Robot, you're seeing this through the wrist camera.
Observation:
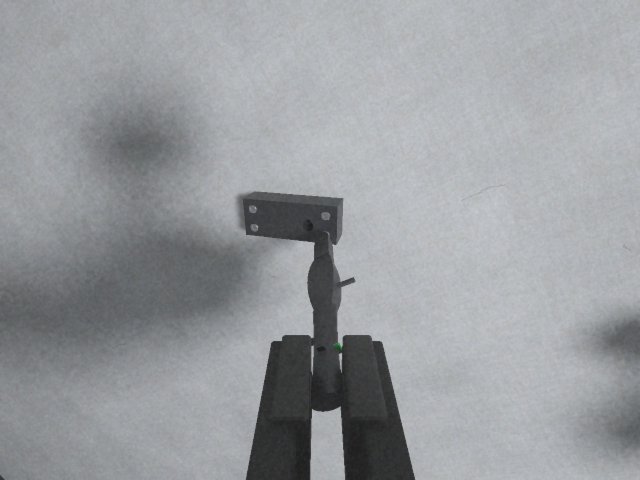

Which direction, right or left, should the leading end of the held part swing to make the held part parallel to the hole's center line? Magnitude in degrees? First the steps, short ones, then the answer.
Leading end at (323, 236)
50 mm back along its center line: (324, 297)
If it were straight, that would be at (287, 291)
The difference has a component of 36.4 px right
At about 2.83 px/mm, that's 36.4 / 2.83 = 12.9 mm
Its tail end leans asin(12.9 / 50) = 15° that way, so its leading end points left
Final answer: right, 15 deg
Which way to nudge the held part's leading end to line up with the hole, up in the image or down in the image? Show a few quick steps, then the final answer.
Leading end at (323, 236), hole at (308, 226)
Gap along the axis ≈ 3.6 mm
Pushed straight in, it lands at (325, 233)
Its miss has a component of 5.5 px down in the image
Scale that way ≈ 1.9 px/mm
Offset = 5.5 / 1.9 = 2.9 mm
Final answer: up
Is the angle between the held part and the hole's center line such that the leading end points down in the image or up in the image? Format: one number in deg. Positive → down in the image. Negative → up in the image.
-2
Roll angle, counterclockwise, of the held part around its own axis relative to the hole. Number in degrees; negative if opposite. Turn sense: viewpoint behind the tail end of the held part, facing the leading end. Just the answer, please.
24
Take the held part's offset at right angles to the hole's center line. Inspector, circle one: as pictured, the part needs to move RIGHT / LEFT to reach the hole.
Left
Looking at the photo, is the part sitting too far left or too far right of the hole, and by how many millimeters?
Too far right, 8.7 mm
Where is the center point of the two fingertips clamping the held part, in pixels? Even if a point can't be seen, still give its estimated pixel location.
(326, 369)
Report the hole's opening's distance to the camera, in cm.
16.1 cm
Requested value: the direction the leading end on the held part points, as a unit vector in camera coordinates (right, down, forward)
[0.00, -0.43, 0.90]
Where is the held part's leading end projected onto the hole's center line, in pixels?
(305, 228)
